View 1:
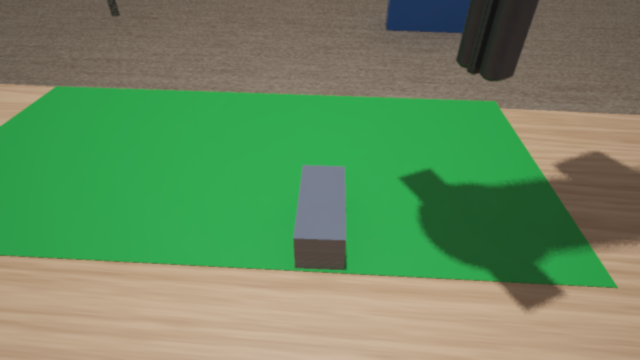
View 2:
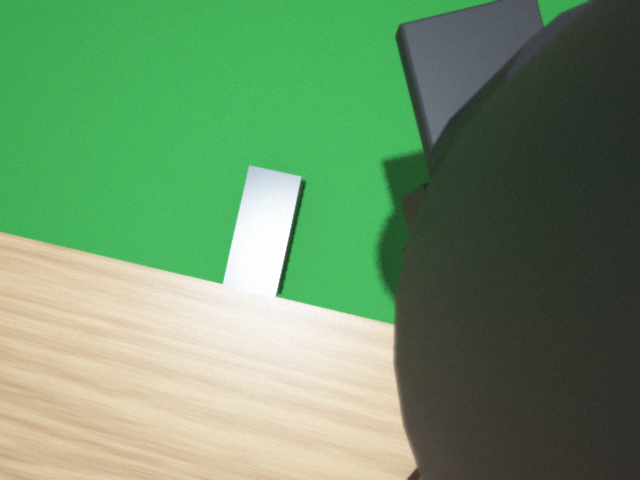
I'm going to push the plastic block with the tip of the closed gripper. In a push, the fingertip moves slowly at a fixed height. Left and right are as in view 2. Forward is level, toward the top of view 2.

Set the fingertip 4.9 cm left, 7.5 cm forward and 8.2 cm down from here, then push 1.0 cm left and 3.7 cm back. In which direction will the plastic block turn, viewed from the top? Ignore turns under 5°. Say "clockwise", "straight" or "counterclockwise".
straight
